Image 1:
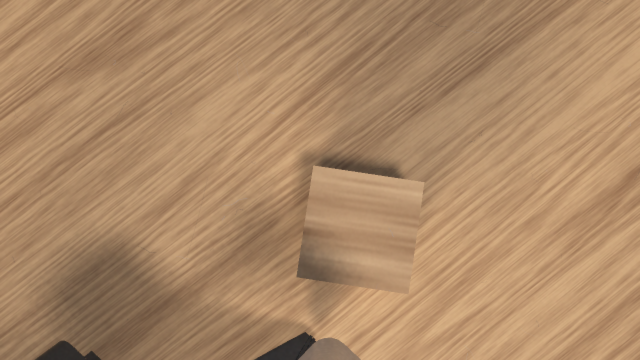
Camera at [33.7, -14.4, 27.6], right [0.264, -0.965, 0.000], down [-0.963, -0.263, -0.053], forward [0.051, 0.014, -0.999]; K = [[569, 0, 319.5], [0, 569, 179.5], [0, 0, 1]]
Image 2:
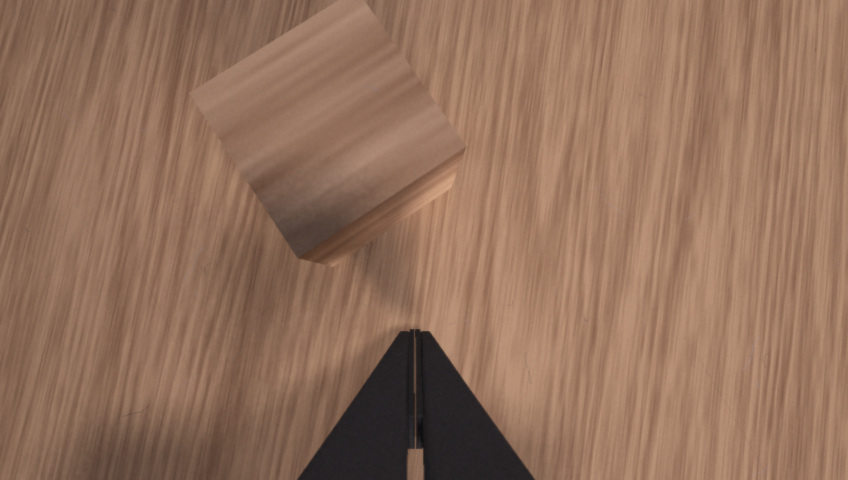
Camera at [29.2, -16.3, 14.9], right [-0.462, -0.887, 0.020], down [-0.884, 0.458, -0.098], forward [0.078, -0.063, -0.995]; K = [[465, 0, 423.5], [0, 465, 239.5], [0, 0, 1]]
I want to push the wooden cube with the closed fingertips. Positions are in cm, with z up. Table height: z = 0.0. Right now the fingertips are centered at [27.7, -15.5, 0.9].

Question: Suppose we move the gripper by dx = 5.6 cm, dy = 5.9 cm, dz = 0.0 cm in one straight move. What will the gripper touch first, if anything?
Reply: Nothing
